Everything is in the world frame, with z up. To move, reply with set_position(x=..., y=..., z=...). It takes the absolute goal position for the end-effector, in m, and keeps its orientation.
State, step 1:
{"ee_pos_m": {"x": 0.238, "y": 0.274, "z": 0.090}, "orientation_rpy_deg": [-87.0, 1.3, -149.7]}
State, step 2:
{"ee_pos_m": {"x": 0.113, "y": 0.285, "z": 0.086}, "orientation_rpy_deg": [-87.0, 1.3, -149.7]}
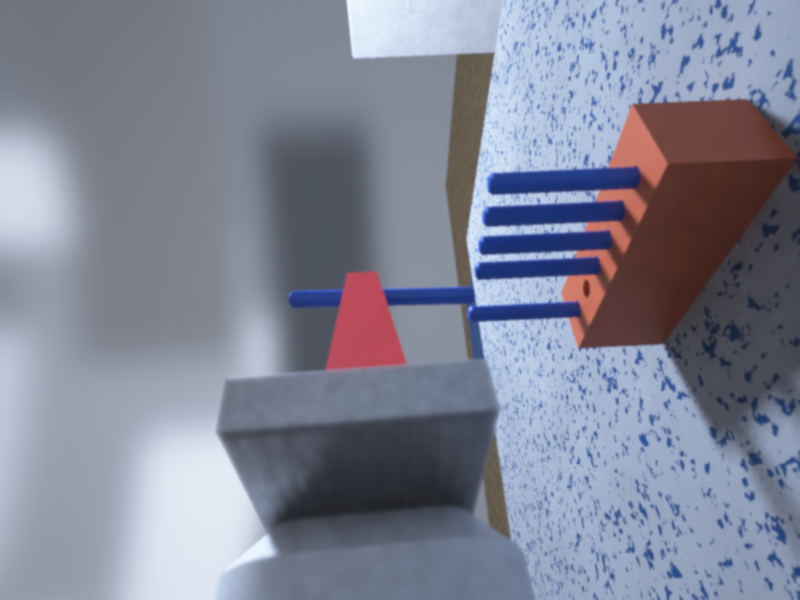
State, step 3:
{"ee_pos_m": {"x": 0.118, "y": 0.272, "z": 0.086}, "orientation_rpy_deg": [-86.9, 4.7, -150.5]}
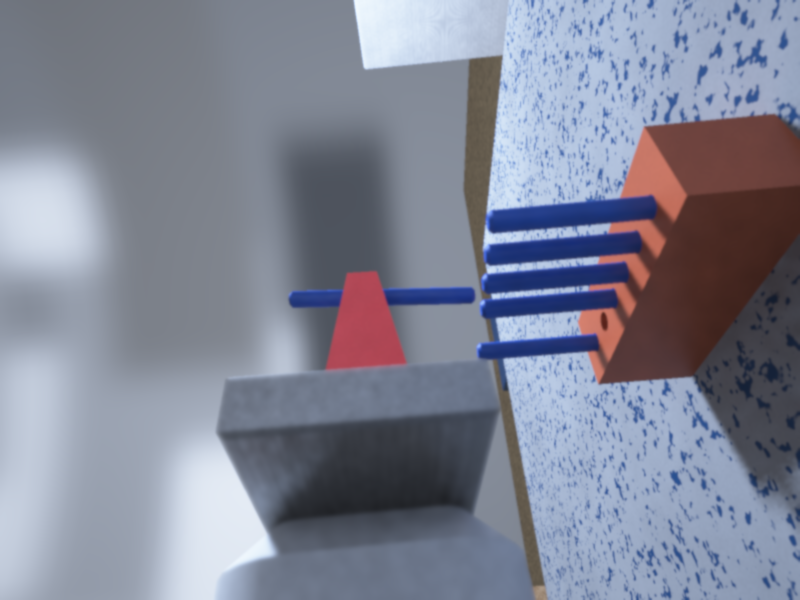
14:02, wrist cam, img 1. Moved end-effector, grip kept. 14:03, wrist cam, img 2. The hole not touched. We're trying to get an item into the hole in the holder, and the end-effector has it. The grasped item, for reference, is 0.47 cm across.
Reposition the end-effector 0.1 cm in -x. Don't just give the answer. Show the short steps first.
Now at {"x": 0.118, "y": 0.272, "z": 0.086}
Move by {"x": -0.001, "y": 0.000, "z": 0.000}
x: 0.118 - 0.001 = 0.117
y: 0.272 + 0.000 = 0.272
z: 0.086 + 0.000 = 0.086
Answer: set_position(x=0.117, y=0.272, z=0.086)
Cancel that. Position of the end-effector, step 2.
{"x": 0.113, "y": 0.285, "z": 0.086}
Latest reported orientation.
[-86.9, 4.7, -150.5]
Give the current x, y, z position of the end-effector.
{"x": 0.118, "y": 0.272, "z": 0.086}
